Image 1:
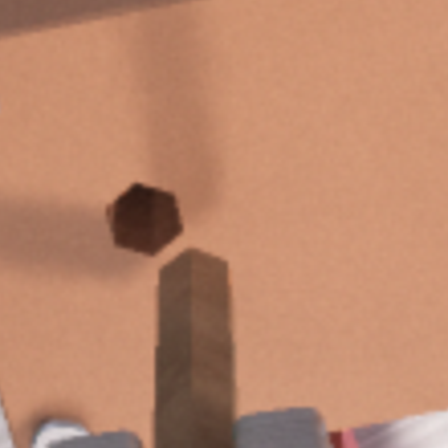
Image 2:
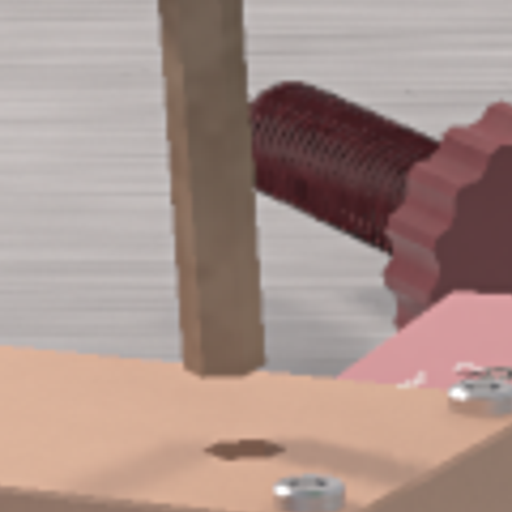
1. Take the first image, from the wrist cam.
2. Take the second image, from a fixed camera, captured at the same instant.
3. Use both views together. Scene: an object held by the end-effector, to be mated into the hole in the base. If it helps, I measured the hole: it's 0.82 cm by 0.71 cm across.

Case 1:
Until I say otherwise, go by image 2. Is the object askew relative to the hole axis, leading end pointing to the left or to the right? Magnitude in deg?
Right, 2°
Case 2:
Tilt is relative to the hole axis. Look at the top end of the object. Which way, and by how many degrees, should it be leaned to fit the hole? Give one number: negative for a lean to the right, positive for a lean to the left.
-2°
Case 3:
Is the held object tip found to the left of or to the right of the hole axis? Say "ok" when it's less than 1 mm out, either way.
Left
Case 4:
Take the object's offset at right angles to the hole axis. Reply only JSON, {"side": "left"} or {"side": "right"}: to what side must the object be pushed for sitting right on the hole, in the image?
{"side": "right"}
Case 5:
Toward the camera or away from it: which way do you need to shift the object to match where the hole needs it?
Toward
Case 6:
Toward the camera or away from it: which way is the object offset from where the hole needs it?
Away
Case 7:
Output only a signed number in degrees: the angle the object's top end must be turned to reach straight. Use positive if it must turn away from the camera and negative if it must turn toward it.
4
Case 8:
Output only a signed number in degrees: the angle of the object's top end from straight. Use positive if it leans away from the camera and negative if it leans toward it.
-4
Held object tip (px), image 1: (195, 284)
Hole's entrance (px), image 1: (144, 220)
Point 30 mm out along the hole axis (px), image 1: (146, 370)
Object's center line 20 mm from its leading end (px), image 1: (196, 372)
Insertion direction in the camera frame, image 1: [-0.06, -0.63, 0.77]
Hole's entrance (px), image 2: (244, 449)
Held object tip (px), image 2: (224, 366)
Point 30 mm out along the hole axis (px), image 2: (233, 143)
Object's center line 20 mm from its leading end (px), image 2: (211, 167)
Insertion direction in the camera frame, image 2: [0.06, 0.99, 0.15]
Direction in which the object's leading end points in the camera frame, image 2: [0.10, 0.97, 0.21]
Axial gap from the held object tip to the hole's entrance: 0.0068 m
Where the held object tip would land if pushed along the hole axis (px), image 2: (227, 434)
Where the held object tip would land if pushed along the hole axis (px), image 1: (194, 253)
